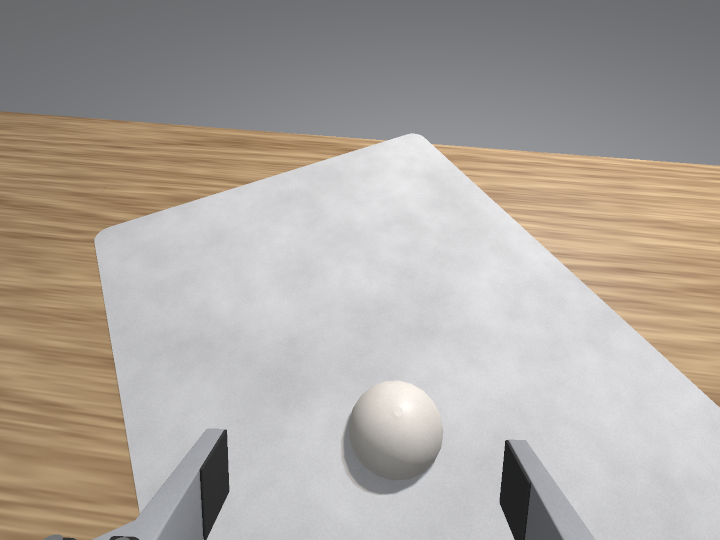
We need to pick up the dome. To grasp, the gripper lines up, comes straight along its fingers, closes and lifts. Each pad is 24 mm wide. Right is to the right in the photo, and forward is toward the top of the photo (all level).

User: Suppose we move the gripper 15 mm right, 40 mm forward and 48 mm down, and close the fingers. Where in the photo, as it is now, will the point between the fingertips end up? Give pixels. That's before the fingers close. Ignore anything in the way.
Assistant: [393, 404]

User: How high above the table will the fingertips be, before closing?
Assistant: 24 mm

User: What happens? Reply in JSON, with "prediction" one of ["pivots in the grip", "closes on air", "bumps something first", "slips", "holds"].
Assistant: {"prediction": "slips"}
